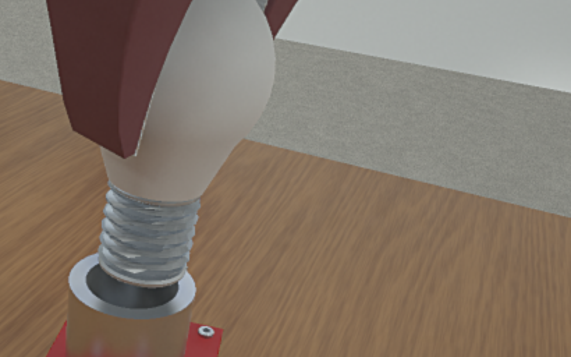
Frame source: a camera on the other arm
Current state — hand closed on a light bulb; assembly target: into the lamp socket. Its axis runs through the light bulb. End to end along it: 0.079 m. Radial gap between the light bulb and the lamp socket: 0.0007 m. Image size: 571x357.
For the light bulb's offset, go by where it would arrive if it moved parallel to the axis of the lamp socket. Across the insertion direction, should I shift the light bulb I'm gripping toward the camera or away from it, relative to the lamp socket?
I should shift it away from the camera.
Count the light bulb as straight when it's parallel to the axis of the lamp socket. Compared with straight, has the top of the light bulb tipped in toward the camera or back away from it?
It has tipped 2 degrees back away from the camera.
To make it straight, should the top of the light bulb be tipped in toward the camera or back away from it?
It should be tipped 2 degrees in toward the camera.
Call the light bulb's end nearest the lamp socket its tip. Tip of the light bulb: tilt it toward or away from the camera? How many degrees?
Away, 2°
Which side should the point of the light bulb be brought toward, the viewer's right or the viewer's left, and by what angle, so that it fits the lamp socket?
The viewer's right, 3°
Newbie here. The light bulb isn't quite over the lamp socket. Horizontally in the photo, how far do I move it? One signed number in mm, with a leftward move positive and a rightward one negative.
+2.1 mm
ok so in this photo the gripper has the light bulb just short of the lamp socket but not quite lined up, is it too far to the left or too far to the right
too far to the right
